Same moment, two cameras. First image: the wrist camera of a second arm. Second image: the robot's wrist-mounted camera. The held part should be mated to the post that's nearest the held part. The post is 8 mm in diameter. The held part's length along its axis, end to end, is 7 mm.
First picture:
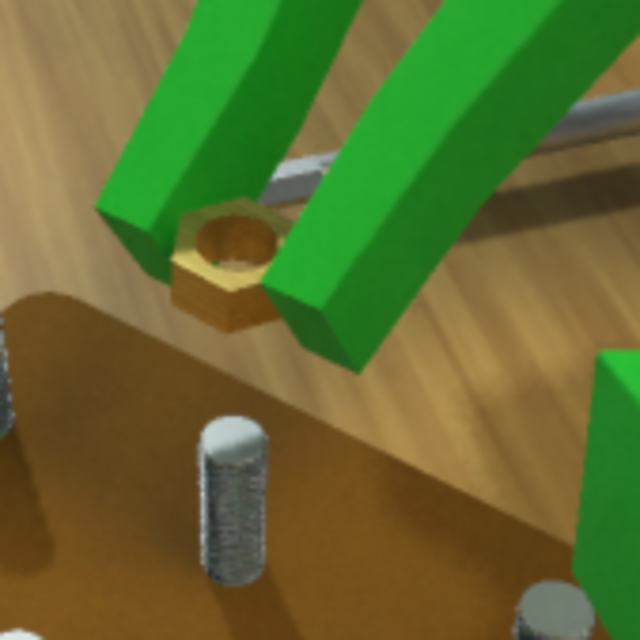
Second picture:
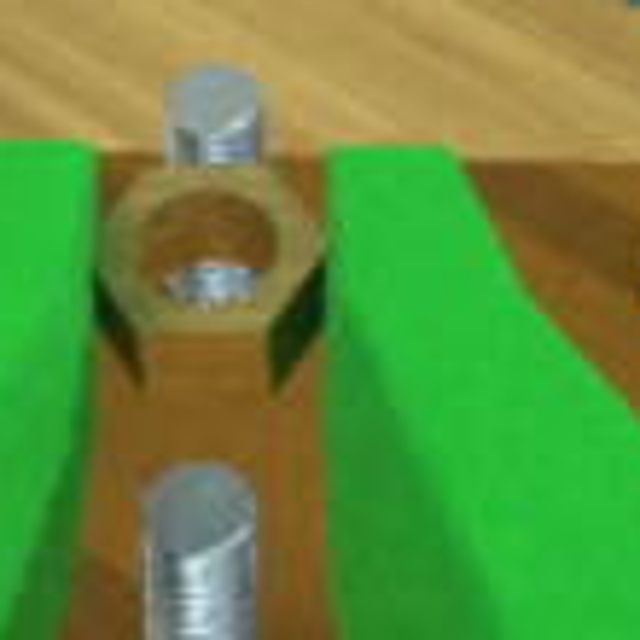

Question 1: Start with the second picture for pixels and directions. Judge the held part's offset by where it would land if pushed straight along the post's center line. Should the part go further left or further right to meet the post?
left
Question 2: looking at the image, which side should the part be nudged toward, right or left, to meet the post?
left
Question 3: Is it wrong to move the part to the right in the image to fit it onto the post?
Yes
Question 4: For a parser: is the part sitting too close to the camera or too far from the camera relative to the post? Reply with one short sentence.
It is too close to the camera.
